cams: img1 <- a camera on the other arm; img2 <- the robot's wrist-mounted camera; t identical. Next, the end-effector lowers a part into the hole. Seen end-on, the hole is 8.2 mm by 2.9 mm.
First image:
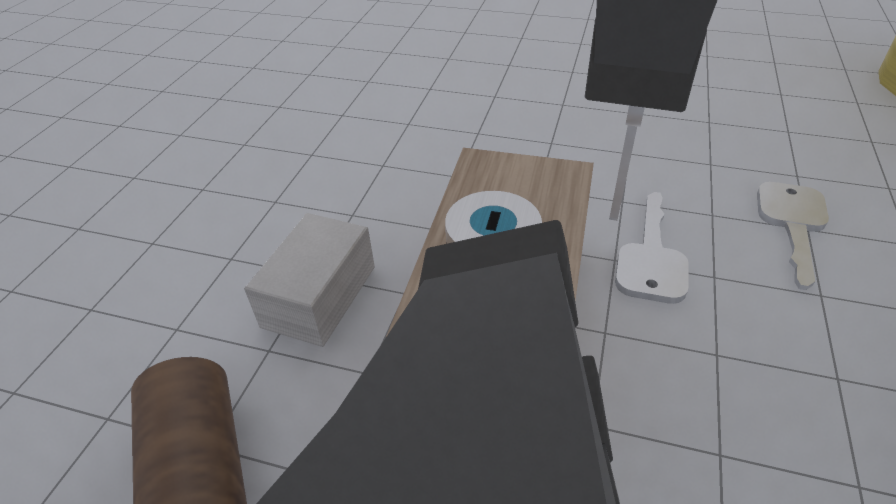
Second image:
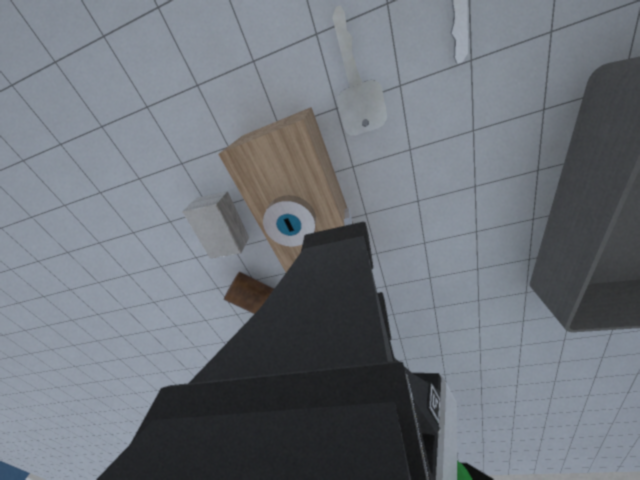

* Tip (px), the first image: (613, 217)
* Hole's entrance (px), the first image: (493, 220)
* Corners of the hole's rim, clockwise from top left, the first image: (491, 210), (501, 212), (495, 231), (485, 229)
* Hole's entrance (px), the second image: (288, 225)
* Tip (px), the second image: (347, 210)
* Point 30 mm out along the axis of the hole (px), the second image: (277, 260)
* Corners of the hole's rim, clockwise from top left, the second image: (283, 219), (288, 217), (294, 230), (289, 232)
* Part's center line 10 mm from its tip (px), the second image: (347, 221)
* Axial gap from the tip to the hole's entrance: 5.9 mm
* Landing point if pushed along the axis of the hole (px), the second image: (347, 204)
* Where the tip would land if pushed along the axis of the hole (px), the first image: (610, 233)

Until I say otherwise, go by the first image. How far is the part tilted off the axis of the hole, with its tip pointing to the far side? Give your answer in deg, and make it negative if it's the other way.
0.0

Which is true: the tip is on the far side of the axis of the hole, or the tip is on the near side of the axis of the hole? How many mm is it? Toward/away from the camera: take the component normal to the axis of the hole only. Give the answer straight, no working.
Near side, 0.4 mm

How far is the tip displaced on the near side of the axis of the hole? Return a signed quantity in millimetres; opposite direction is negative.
0.4

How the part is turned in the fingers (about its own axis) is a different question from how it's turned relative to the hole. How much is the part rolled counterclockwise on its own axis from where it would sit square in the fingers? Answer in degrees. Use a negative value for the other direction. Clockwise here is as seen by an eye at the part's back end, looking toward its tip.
0.0

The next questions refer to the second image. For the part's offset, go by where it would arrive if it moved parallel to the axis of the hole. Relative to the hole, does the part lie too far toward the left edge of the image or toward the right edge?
It lies too far toward the right edge.

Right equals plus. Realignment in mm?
-27.4 mm
